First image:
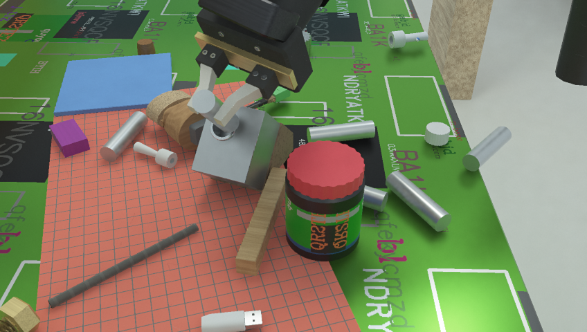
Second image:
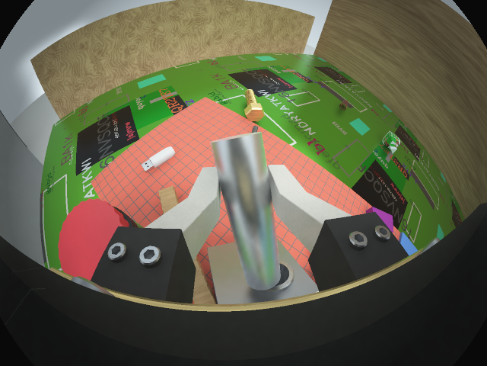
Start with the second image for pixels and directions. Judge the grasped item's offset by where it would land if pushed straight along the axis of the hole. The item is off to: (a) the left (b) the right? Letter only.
a
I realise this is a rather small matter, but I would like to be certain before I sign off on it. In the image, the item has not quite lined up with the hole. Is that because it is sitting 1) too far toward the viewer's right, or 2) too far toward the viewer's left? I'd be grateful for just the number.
2
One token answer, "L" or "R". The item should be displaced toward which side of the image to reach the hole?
R
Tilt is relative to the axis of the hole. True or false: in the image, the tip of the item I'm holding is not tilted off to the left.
True
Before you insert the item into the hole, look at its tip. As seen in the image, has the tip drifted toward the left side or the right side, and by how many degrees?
The right side, 5 degrees
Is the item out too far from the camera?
No
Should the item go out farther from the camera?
Yes
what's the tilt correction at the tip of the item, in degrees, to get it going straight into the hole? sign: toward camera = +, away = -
+2°
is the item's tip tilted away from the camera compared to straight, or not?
yes
